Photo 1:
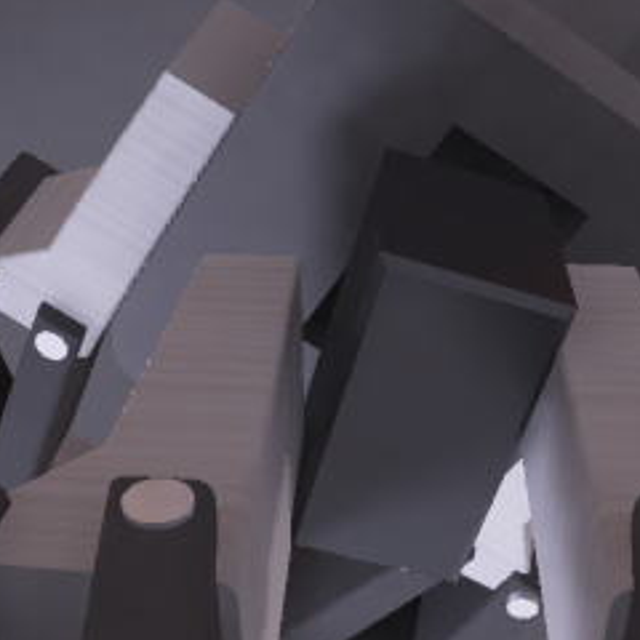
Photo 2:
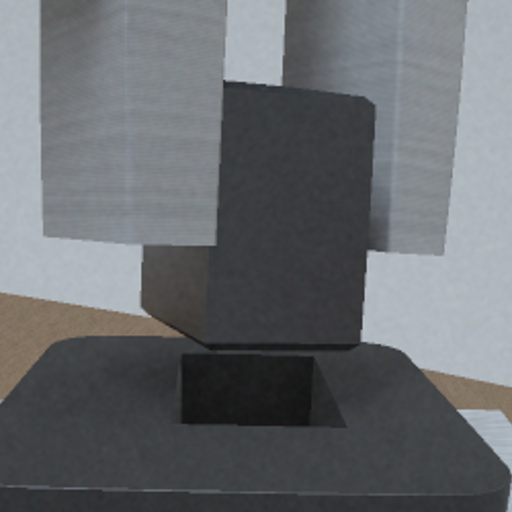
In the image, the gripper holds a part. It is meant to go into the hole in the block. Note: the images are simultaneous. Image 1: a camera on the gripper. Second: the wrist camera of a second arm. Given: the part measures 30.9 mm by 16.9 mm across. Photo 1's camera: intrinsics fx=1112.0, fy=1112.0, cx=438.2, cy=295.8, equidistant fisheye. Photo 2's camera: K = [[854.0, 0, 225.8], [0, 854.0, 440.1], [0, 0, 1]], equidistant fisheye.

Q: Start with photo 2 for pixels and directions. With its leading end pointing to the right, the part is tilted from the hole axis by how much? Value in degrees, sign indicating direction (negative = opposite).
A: -1

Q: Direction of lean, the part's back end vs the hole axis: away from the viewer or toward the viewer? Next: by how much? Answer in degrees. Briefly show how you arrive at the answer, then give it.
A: If it were straight, the part would be seen about 79° from end-on
It's seen about 82° from end-on
Its back end leans 82 - 79 = 3° away from the viewer, so its leading end points toward the viewer
Final answer: 3° away

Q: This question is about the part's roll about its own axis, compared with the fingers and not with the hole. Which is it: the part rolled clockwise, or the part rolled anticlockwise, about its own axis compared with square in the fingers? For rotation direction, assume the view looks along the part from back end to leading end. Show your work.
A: Across its leading end, its midline runs from (174, 330) to (296, 331)
Square in the fingers, that would run from (181, 332) to (288, 328)
So it's rolled about 16° clockwise
Final answer: Clockwise

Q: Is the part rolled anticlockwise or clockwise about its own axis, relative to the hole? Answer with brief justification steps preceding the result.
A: Across its leading end, its midline runs from (174, 330) to (296, 331)
Matched to the hole, that would run from (173, 327) to (301, 333)
So it's rolled about 17° anticlockwise
Final answer: Anticlockwise

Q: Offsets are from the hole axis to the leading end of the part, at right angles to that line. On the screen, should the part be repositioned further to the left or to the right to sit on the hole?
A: It should be repositioned further to the right.

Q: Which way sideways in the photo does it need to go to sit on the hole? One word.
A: right
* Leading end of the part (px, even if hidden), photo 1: (419, 297)
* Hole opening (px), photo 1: (437, 277)
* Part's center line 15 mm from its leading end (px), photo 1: (420, 369)
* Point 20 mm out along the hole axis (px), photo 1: (430, 375)
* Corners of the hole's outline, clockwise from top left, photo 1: (454, 123), (590, 215), (423, 412), (295, 335)
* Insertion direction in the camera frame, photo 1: [0.04, -0.49, 0.87]
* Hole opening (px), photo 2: (252, 384)
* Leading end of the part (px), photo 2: (237, 330)
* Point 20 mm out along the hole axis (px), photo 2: (258, 217)
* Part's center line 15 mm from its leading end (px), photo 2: (243, 202)
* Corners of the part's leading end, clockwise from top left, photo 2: (148, 314), (256, 315), (348, 351), (210, 350)
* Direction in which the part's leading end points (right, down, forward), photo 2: [-0.05, 0.96, 0.26]
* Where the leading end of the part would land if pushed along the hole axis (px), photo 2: (235, 384)
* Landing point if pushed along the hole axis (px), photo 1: (422, 268)

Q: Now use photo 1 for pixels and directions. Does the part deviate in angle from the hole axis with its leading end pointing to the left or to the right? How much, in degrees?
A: 3° left

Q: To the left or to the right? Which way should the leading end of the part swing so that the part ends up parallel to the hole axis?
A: Right
